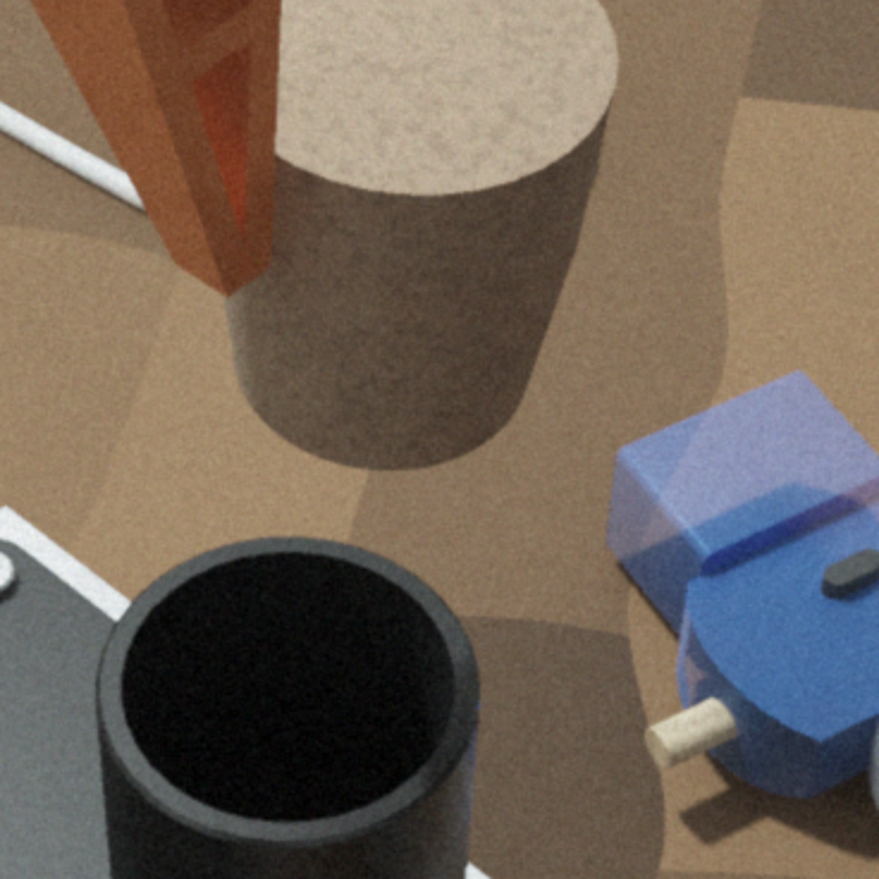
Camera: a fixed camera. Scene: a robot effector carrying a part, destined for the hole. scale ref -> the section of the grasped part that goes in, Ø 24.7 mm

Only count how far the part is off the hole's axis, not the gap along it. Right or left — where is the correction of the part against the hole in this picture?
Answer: Left
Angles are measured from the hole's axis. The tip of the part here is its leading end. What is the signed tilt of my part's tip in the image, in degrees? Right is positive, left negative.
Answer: -2°
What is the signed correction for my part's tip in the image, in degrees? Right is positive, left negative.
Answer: 2°
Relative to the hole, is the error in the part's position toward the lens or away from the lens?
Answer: Away from the lens
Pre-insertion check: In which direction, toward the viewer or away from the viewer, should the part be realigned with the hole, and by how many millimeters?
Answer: Toward the viewer, 7.1 mm
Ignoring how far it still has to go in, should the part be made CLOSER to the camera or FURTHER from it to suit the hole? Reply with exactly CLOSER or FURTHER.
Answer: CLOSER
